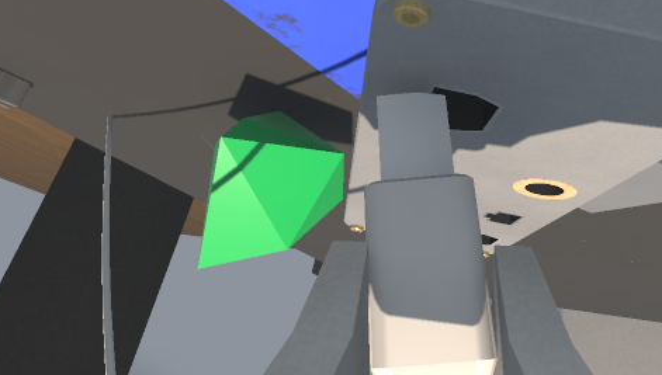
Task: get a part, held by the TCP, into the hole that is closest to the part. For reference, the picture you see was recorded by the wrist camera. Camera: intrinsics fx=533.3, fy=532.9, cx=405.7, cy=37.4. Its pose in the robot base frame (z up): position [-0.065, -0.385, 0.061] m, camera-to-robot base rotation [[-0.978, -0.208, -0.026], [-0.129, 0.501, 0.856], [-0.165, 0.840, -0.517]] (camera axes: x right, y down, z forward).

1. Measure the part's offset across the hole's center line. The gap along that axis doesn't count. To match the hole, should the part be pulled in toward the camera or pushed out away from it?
Pushed out
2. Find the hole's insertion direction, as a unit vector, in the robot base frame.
[0.00, 0.00, -1.00]
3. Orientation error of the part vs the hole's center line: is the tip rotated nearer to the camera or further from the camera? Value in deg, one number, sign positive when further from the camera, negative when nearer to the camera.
-1.7
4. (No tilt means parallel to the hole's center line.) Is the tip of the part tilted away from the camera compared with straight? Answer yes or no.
no
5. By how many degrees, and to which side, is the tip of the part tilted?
13.7° to the left
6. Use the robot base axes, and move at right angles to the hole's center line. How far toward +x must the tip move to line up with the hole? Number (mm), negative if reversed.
-9
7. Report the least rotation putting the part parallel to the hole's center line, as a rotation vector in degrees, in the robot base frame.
[0, 14, 0]
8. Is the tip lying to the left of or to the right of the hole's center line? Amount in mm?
8 mm left
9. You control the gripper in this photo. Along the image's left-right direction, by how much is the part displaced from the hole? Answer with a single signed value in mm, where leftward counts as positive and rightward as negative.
+8 mm
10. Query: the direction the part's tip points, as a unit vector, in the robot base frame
[0.24, 0.00, -0.97]
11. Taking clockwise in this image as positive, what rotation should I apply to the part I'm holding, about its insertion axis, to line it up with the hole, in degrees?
+11.2°
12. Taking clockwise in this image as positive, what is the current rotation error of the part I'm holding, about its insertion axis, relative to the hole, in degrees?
-11.2°
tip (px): [413, 109]
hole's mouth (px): [458, 112]
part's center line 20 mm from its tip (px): [423, 223]
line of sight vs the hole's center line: 65.8°
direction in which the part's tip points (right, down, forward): [-0.07, -0.87, 0.50]
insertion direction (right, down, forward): [0.16, -0.84, 0.52]
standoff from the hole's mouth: 3 mm
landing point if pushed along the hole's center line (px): [415, 97]
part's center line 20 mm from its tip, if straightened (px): [394, 220]
